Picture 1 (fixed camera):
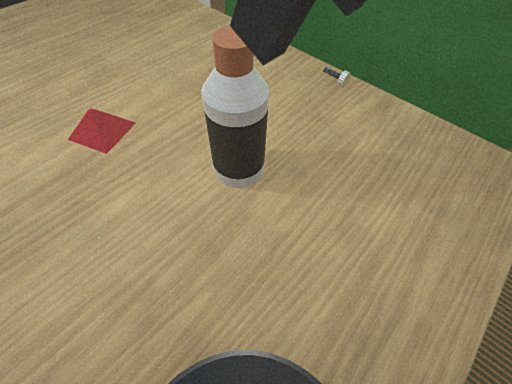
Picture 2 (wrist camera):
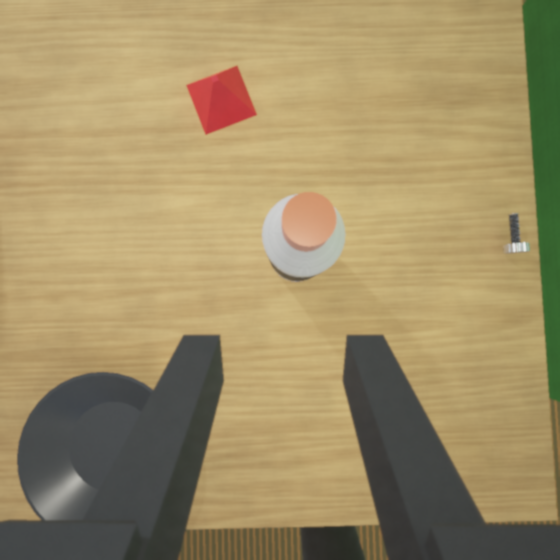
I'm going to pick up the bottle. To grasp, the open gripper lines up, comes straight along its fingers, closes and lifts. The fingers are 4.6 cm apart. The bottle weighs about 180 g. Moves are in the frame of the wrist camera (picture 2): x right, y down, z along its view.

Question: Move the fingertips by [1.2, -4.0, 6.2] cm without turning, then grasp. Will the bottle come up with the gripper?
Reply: No

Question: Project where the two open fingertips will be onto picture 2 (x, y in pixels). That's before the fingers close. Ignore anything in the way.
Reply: [263, 261] and [343, 261]

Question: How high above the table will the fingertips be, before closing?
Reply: 11.6 cm
